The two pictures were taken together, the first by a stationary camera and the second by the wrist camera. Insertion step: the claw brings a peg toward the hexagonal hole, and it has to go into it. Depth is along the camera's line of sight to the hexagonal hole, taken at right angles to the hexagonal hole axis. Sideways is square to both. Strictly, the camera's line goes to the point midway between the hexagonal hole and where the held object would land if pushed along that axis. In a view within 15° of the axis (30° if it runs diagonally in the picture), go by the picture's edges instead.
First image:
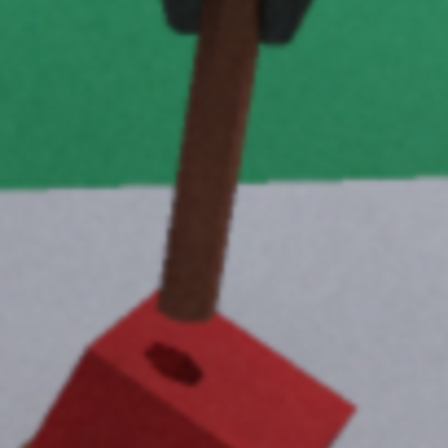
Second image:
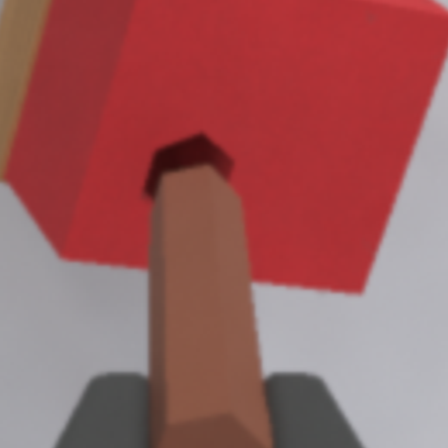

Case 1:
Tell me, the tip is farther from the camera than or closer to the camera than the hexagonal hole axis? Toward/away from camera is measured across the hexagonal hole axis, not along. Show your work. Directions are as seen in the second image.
The second image: tip at (194,207), hexagonal hole at (187,179)
The first image: tip at (186,312), hexagonal hole at (174,364)
Let g be the gap along the axis, d the offset away from the second image's camera, and s the offset to the right in the second image
s ≈ -1.4 mm
In the second image it looks 2.6 mm out along the axis: 0.54 g + 0.84 d + 0.01 s = 2.6
In the first image it looks 7.8 mm out along the axis: 0.87 g - 0.34 d + 0.35 s = 7.8
Solving: g = 8.6 mm, d = -2.4 mm
=> closer
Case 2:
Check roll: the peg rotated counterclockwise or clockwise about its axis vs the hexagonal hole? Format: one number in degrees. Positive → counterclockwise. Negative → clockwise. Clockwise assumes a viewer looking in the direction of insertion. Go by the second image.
-2
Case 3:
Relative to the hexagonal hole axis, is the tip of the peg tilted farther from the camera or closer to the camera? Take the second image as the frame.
farther
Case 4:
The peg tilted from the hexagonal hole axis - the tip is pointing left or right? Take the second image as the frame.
right
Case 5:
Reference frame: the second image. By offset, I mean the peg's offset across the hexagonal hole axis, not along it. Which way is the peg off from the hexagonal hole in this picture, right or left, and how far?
Left, 1.4 mm
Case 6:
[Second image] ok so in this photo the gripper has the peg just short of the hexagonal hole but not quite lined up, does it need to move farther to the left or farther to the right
farther to the right
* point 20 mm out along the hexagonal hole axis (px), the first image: (234,266)
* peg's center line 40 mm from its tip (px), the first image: (224,66)
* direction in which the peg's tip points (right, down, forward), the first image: [-0.05, 0.89, 0.45]
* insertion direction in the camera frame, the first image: [-0.33, 0.72, 0.60]
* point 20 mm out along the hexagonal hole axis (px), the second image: (262,262)
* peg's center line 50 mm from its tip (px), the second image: (207,421)
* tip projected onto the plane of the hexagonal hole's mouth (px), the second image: (165,173)
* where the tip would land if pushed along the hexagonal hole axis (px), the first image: (160,353)
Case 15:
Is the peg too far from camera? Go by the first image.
Yes
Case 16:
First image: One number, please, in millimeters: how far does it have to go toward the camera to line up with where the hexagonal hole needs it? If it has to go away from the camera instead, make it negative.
+0.7 mm
